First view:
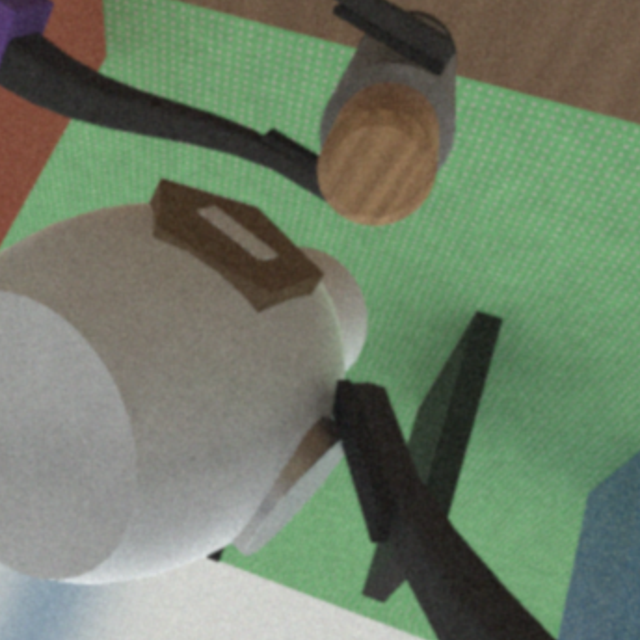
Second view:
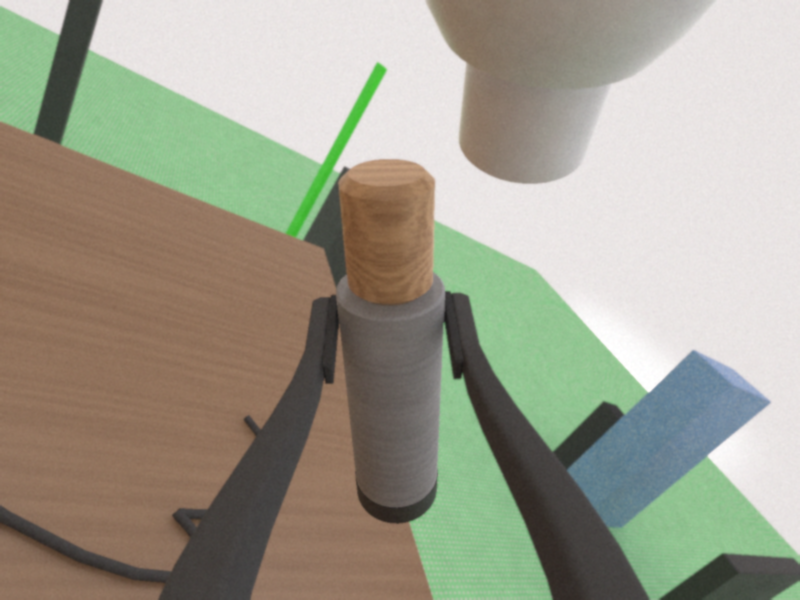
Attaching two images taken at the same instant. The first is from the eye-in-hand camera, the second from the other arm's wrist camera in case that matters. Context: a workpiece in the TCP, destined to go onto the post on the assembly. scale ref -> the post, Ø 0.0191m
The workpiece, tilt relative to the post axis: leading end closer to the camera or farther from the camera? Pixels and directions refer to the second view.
farther
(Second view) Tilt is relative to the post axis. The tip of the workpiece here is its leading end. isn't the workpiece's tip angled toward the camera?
no
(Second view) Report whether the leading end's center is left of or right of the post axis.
right
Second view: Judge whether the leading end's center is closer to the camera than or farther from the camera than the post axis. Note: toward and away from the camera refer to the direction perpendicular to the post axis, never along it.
farther
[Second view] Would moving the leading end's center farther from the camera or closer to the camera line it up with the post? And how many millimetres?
5.9 mm closer
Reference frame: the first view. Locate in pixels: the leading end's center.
(300, 317)
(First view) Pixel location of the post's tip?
(375, 173)
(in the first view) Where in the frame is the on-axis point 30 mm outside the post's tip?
(358, 233)
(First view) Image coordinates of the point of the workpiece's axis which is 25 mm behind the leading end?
(229, 347)
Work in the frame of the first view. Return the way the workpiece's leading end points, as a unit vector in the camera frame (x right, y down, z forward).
[0.58, -0.27, 0.77]
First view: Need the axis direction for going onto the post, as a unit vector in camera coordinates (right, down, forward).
[0.29, -0.49, 0.82]
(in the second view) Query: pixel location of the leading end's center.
(521, 141)
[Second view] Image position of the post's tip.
(386, 171)
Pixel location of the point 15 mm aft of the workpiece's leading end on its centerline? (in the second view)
(538, 68)
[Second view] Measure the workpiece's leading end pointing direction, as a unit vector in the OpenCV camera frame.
[0.01, 0.56, 0.83]
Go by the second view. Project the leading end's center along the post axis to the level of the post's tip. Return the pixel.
(518, 163)
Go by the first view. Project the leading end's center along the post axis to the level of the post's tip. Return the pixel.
(304, 306)
